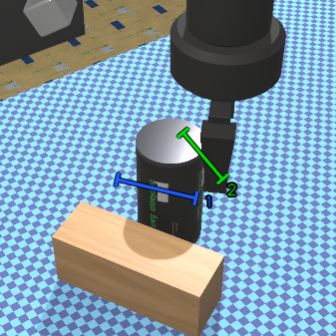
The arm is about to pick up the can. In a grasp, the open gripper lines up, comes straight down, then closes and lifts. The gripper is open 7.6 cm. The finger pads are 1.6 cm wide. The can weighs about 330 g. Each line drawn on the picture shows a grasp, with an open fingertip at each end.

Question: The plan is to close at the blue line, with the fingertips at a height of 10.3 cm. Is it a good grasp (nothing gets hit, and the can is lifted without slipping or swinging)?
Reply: No
